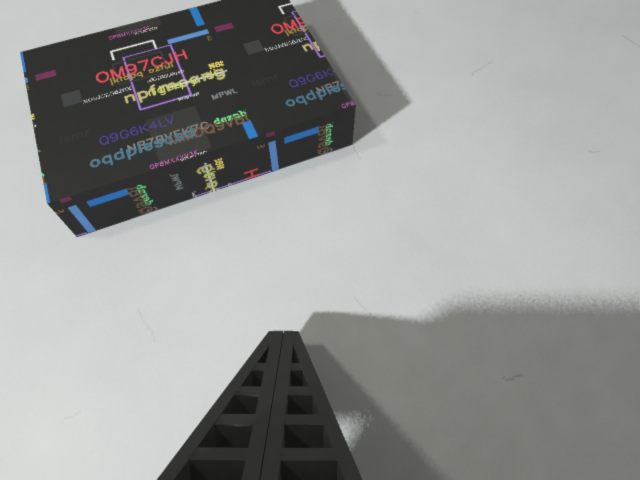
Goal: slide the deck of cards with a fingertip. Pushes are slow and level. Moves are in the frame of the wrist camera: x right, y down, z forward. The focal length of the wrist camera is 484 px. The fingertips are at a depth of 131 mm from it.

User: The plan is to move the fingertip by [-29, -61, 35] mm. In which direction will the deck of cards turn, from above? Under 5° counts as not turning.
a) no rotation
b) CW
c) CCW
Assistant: a
